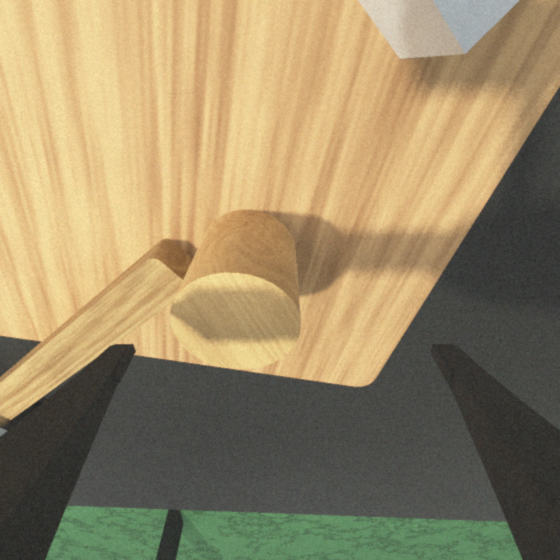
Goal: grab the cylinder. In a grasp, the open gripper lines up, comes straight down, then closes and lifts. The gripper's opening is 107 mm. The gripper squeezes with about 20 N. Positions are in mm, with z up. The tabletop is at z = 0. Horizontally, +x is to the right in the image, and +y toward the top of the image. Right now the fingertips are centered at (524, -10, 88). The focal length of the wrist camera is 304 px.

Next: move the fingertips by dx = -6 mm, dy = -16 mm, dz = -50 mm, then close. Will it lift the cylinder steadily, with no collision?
Yes.
